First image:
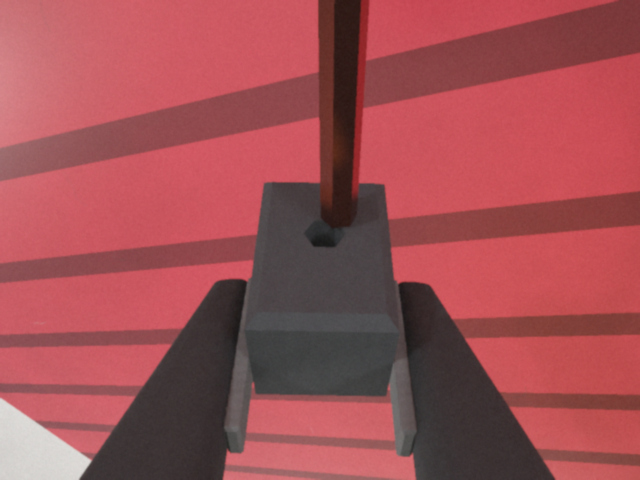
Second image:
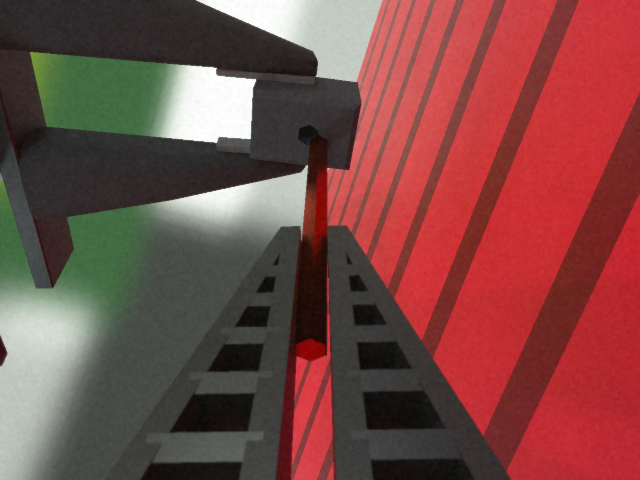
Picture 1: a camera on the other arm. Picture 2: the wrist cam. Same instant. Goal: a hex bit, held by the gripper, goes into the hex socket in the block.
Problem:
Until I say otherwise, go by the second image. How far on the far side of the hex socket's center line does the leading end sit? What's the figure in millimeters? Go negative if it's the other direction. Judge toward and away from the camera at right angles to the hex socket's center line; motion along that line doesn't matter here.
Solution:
2.4

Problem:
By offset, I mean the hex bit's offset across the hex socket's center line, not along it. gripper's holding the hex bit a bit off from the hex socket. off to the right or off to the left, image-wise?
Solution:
to the right

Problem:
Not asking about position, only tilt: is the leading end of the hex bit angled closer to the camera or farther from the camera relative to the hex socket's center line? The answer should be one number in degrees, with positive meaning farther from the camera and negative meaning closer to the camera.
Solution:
1

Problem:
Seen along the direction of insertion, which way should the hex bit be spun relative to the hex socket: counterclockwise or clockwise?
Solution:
It should be spun clockwise.

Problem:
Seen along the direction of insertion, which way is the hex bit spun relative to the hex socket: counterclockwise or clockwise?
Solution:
It's spun counterclockwise.
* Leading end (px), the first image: x=338, y=217
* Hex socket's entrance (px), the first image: x=324, y=233
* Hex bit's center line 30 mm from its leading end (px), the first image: x=342, y=38
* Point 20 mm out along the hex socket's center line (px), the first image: x=326, y=125
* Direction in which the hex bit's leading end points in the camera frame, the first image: [0.01, 0.67, 0.74]
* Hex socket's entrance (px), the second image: x=308, y=135
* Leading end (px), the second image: x=318, y=144
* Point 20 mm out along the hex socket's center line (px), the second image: x=306, y=166
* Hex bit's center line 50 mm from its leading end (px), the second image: x=314, y=242
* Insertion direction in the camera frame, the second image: [0.01, -0.58, 0.81]
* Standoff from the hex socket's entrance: 0.2 mm
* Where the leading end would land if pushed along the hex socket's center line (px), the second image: x=318, y=143
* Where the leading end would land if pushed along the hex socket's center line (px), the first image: x=338, y=218
